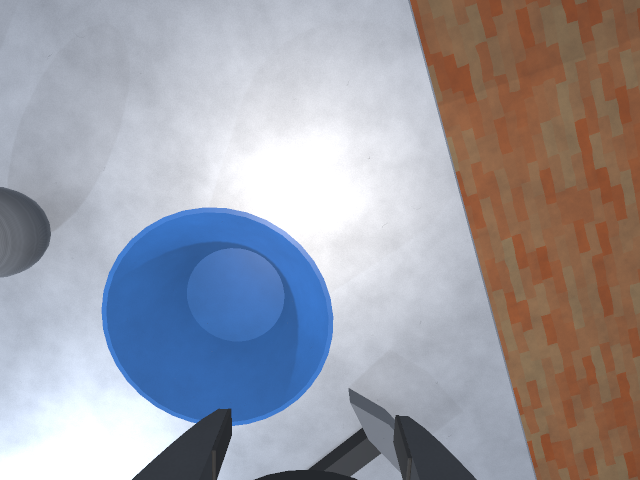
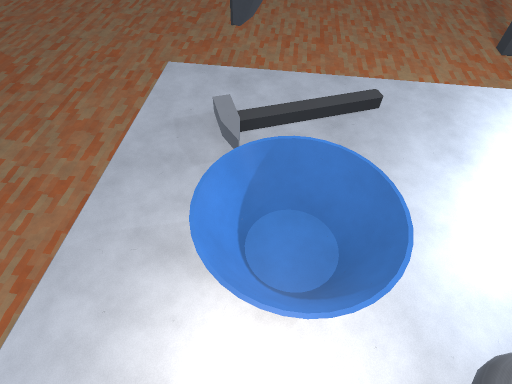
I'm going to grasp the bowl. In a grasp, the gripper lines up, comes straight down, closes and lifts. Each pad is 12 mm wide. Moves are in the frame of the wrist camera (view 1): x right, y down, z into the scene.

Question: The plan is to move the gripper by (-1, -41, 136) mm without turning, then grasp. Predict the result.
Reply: It swings in the fingers, since they grip too far from its center of mass.
